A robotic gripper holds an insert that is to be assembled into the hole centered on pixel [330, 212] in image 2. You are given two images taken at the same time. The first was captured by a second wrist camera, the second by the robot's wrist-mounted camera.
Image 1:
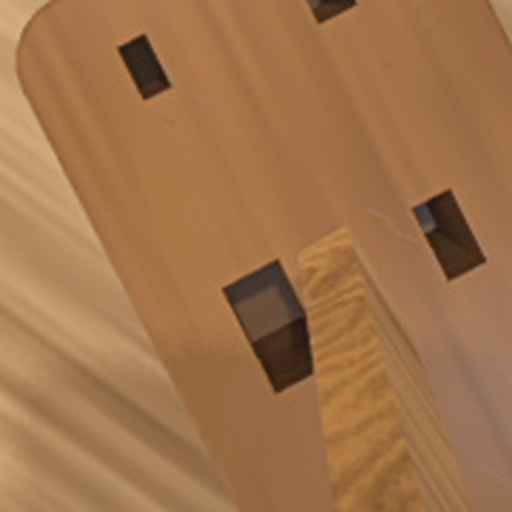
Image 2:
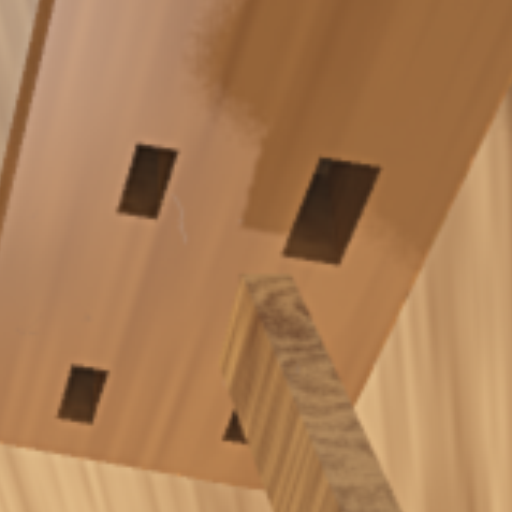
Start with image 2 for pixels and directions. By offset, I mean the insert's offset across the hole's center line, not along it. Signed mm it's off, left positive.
8 mm

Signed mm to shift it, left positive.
-8 mm

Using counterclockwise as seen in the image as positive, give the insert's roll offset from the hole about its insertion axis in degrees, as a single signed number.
5.0

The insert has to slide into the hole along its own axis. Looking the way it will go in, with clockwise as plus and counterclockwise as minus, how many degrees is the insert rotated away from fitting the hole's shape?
-5.0°

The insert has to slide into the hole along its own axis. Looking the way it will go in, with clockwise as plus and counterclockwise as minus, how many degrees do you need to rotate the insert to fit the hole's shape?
+5.0°

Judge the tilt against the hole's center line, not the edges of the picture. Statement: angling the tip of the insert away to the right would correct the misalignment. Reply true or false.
true

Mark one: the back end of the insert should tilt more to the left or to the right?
left

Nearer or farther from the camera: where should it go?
nearer

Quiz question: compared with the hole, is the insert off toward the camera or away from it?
Away from it

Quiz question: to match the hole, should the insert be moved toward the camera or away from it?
Toward it
